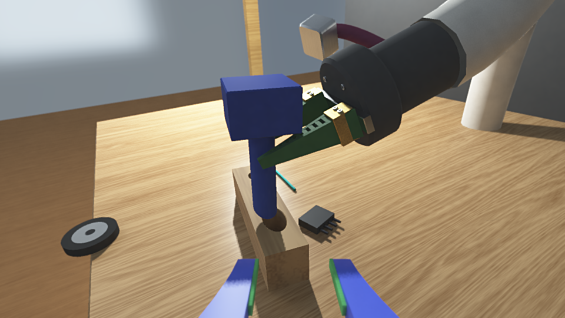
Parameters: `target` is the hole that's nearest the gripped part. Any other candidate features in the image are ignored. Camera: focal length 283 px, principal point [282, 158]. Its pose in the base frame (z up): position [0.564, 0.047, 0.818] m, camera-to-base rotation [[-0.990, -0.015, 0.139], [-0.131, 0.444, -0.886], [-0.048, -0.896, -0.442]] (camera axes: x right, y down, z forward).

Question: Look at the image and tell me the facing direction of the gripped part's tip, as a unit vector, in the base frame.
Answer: [0.03, 0.00, -1.00]

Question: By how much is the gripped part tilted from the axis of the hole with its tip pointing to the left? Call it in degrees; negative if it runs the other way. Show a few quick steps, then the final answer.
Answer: Tip at [264, 207]
50 mm back along its center line: [262, 158]
If it were straight, that would be at [260, 158]
The difference has a component of 1.9 px to the right
At about 1.19 px/mm, that's 1.9 / 1.19 = 1.6 mm
Its top leans asin(1.6 / 50) = 2° that way, so its tip points to the left
=> +2

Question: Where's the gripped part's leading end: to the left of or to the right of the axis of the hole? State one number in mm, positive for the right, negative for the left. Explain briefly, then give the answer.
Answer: Tip at [264, 207], hole at [274, 218]
Gap along the axis ≈ 12.4 mm
Pushed straight in, it lands at [265, 218]
Its miss has a component of 8.1 px to the left
Scale that way ≈ 1.07 px/mm
Offset = 8.1 / 1.07 = 7.6 mm
=> -7.6

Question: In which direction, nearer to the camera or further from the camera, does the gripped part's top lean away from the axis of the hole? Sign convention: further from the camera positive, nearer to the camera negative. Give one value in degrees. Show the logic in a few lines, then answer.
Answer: Tip at [264, 207]
50 mm back along its center line: [262, 158]
If it were straight, that would be at [260, 158]
The difference has a component of 0.2 px nearer to the camera
At about 0.52 px/mm, that's 0.2 / 0.52 = 0.4 mm
Its top leans asin(0.4 / 50) = 0° that way
=> 0

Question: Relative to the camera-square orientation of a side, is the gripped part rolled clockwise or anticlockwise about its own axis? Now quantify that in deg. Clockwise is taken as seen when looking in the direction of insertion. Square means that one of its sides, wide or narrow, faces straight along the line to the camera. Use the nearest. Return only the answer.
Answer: 10° anticlockwise

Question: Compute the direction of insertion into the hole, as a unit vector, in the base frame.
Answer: [0.00, 0.00, -1.00]

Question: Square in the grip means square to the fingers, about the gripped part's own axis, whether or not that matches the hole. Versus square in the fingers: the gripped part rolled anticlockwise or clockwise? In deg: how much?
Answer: 0°

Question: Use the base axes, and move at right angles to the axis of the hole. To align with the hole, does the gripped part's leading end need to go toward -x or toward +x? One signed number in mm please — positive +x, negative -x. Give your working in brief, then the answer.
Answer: Move to the right ≈ 7.5 mm, along [-0.98, -0.22, 0.00]
Move further from the camera ≈ -1.9 mm, along [0.22, -0.98, 0.00]
x: 7.5 × -0.98 + -1.9 × 0.22 = -7.8 mm
=> -7.8
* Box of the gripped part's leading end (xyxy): [253, 196, 276, 219]
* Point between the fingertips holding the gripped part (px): [255, 153]
